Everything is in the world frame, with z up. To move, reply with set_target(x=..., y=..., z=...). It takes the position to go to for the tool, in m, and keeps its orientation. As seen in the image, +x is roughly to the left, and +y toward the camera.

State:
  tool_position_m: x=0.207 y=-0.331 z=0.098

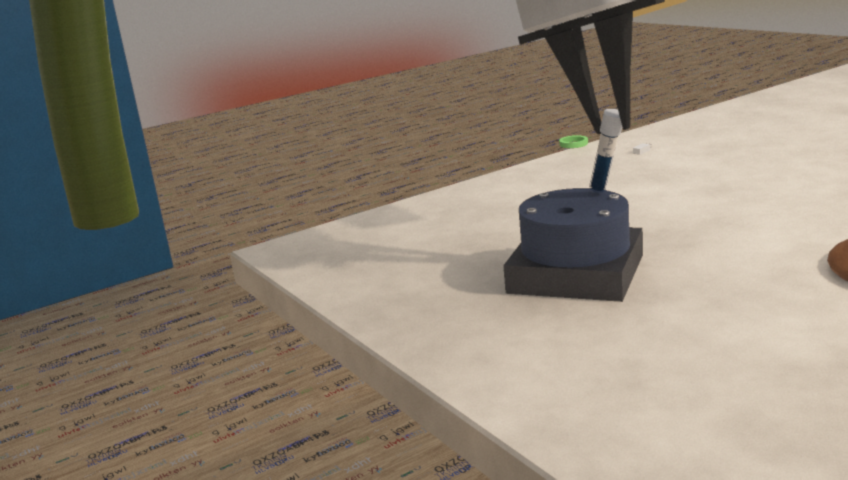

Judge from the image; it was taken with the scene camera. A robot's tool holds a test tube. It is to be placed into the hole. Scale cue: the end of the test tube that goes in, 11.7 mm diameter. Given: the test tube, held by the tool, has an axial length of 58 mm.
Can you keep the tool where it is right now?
set_target(x=0.207, y=-0.331, z=0.098)
